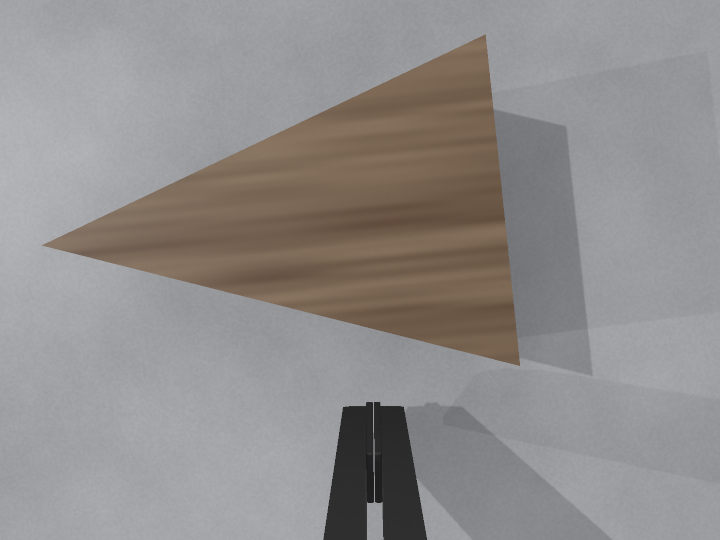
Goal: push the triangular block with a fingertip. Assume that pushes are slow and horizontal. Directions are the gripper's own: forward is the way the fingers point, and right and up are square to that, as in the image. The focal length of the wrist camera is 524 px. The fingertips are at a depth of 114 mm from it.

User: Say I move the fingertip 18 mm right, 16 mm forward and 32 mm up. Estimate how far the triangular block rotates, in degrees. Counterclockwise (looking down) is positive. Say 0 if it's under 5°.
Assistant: 30

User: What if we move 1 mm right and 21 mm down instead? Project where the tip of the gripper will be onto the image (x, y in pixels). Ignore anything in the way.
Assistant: (376, 493)

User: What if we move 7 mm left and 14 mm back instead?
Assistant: (336, 477)

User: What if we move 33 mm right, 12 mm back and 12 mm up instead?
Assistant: (553, 418)
